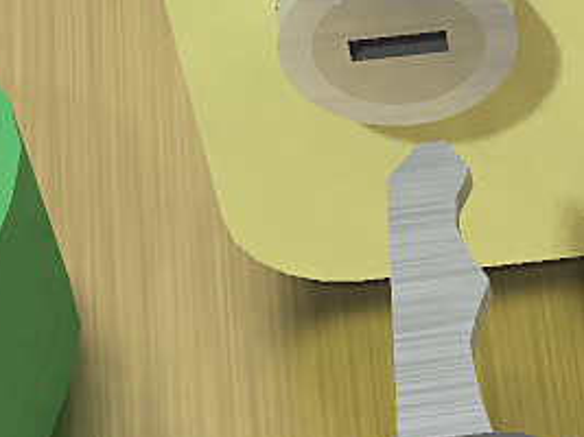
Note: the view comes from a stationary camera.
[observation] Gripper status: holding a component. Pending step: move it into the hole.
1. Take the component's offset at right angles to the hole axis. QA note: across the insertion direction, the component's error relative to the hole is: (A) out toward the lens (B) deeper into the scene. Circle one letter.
B

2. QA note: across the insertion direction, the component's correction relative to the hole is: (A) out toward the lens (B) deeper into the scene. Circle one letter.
A
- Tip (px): (434, 151)
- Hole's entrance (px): (398, 45)
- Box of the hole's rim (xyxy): [347, 29, 449, 61]
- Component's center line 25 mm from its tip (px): (449, 421)
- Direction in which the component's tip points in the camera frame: [-0.11, -0.77, 0.63]
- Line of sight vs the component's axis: 48°
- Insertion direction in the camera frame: [-0.12, -0.77, 0.63]

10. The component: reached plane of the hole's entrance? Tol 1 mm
No
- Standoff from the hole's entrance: 9 mm
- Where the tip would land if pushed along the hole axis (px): (428, 67)
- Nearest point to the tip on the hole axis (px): (403, 130)
